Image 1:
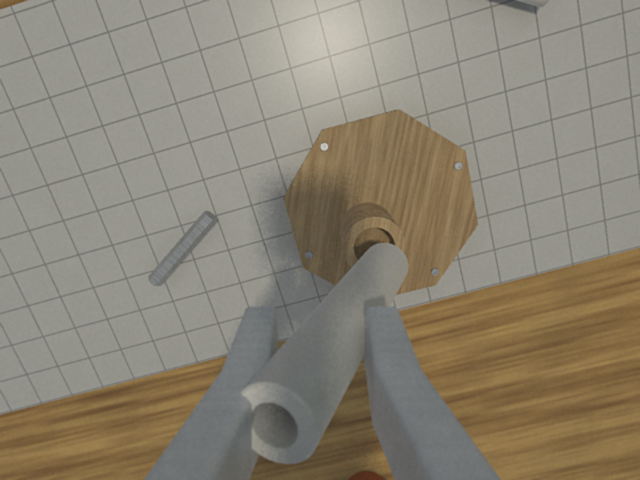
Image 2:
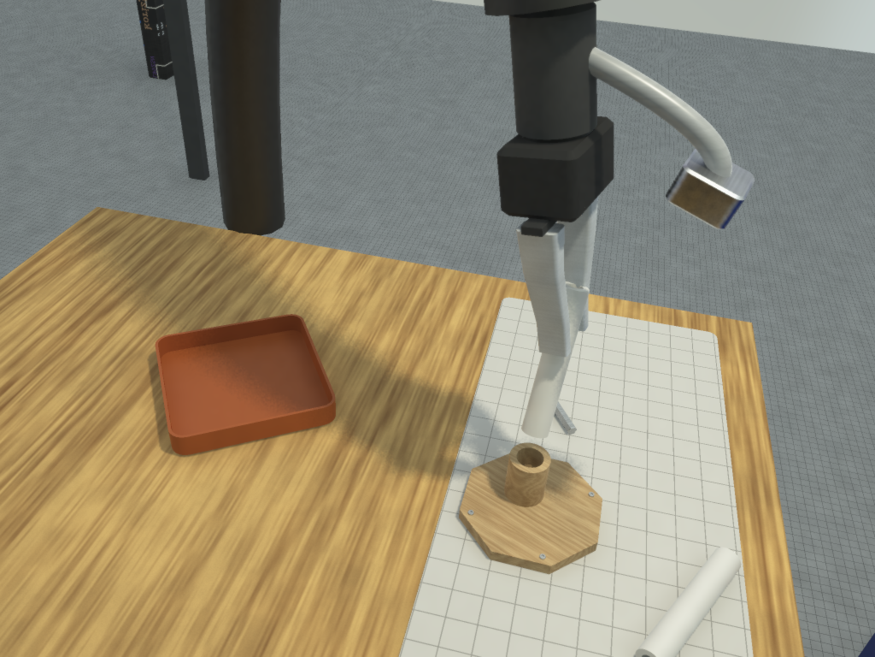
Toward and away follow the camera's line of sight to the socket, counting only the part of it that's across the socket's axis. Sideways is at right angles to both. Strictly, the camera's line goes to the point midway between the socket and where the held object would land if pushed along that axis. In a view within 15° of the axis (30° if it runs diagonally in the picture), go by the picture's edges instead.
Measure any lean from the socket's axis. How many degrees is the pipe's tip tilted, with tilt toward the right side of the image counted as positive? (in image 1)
19°
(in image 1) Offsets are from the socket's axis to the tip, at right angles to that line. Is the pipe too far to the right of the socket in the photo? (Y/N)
Y
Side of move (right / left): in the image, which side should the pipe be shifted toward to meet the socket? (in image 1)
Left
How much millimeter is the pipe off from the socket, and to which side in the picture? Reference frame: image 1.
1.5 mm to the right
